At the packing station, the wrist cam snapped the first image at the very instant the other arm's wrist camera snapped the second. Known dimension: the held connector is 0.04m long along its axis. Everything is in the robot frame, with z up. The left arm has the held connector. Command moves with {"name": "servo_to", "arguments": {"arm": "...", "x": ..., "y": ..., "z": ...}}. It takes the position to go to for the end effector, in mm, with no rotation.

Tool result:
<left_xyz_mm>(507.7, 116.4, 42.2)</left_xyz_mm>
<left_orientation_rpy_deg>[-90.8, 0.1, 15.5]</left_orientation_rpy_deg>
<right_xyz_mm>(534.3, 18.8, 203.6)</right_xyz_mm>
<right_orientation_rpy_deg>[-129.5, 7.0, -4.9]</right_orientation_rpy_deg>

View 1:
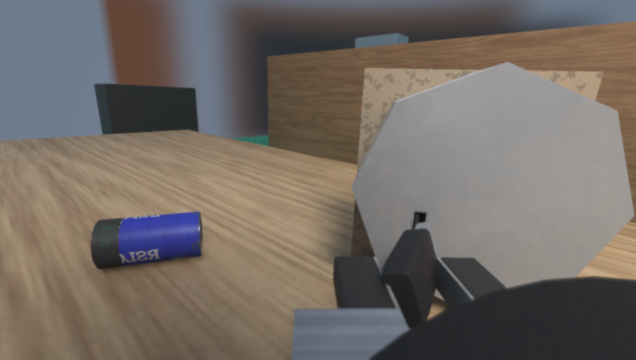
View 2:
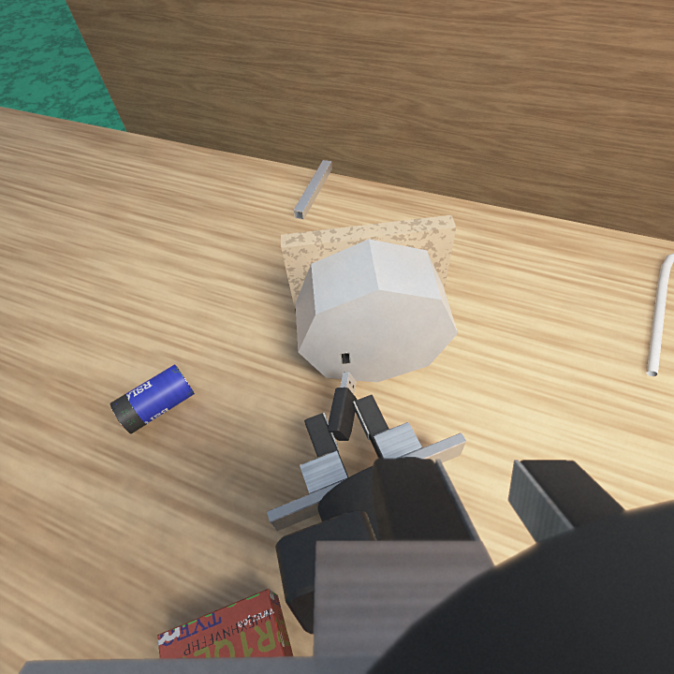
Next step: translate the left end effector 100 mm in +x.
{"name": "servo_to", "arguments": {"arm": "left", "x": 607.7, "y": 116.4, "z": 42.2}}
